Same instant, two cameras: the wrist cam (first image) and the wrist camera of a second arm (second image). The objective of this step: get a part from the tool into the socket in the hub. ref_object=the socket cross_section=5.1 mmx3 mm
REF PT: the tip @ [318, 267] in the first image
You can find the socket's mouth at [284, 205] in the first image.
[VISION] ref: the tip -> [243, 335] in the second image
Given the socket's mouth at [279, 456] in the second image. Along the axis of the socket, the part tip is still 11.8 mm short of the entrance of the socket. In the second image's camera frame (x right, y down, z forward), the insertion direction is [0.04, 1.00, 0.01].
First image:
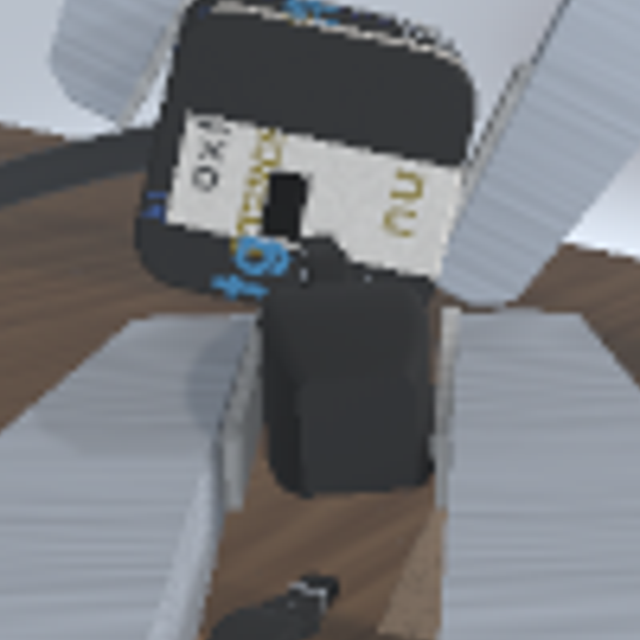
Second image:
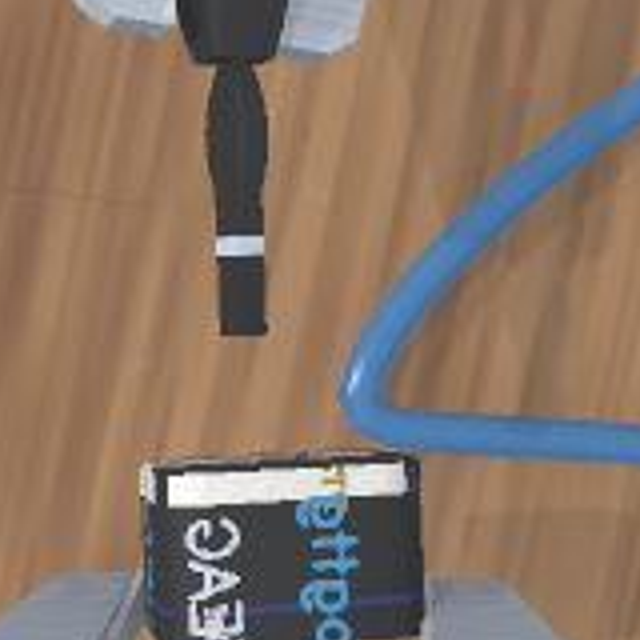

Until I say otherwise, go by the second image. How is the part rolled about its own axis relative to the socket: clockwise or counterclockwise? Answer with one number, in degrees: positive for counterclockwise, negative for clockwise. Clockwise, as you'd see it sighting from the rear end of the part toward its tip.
16.2
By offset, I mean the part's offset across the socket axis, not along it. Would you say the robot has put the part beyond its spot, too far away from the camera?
Yes
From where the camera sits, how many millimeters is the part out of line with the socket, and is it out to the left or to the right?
3 mm, to the left
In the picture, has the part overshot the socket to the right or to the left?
It has overshot to the left.
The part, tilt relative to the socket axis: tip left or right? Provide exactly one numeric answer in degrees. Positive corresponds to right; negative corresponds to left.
-0.6
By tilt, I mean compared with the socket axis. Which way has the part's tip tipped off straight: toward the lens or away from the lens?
Away from the lens, by 4.5°.
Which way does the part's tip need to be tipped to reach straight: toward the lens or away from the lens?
Toward the lens, by 4.5°.
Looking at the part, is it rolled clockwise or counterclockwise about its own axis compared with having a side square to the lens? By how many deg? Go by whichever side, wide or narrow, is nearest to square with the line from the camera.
Can't tell exactly from this view: somewhere between 21.0° counterclockwise and 58.0° counterclockwise. A closer look or another angle would help.
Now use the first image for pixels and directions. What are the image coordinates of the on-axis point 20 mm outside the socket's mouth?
[286, 268]
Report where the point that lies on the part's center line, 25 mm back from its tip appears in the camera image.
[334, 334]
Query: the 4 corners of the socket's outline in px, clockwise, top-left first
[272, 170], [310, 178], [296, 241], [258, 233]
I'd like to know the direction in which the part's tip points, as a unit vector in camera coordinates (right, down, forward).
[-0.09, -0.08, 0.99]
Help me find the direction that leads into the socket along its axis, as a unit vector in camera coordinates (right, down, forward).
[-0.07, -0.16, 0.98]
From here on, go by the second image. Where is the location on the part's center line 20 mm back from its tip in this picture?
[235, 126]
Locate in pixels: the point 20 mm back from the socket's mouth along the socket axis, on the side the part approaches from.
[270, 249]
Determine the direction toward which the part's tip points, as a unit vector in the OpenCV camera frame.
[0.03, 1.00, 0.09]
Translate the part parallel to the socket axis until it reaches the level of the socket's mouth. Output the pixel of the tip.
[248, 458]
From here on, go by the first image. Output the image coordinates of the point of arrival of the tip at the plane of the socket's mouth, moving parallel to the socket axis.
[315, 230]
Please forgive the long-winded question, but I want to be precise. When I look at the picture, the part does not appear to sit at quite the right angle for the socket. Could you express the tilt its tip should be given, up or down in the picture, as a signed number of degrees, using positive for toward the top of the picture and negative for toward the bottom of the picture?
+4.4°
